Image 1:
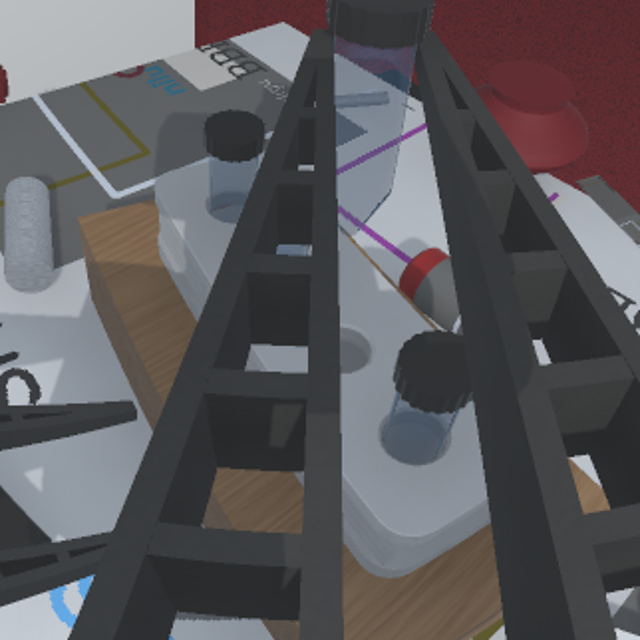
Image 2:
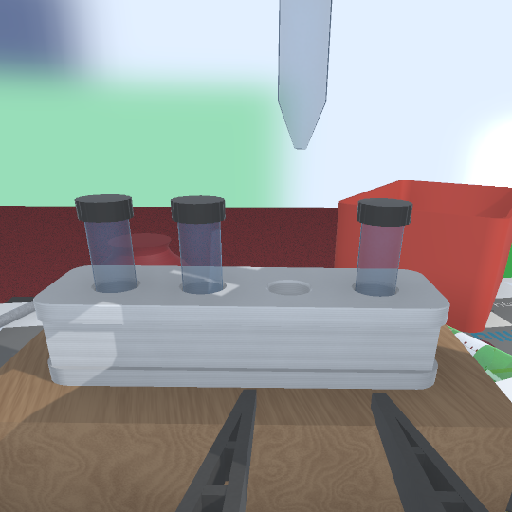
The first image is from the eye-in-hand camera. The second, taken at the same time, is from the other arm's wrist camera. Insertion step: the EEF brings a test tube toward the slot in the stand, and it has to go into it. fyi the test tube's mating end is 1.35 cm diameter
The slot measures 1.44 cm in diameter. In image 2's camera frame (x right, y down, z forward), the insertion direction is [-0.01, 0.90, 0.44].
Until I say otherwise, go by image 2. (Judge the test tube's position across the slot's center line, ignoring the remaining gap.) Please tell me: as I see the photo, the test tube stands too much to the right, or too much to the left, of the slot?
Too much to the right
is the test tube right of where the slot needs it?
yes
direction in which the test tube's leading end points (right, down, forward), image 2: [-0.01, 0.90, 0.44]
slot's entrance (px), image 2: x=289, y=287
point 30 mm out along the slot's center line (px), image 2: x=291, y=195
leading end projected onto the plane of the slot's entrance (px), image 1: x=328, y=360
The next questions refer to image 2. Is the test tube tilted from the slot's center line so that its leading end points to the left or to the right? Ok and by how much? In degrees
0 deg
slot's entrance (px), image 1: x=341, y=347
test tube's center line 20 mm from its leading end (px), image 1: x=360, y=149
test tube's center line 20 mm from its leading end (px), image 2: x=303, y=68
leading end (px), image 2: x=300, y=148
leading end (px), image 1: x=348, y=230
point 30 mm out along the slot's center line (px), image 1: x=356, y=264
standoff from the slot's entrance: 44 mm
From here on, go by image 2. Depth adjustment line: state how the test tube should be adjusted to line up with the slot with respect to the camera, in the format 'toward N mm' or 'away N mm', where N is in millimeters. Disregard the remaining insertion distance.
away 5 mm
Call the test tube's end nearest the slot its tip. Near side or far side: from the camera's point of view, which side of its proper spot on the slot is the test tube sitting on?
Near side
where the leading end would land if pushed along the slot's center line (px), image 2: x=295, y=292
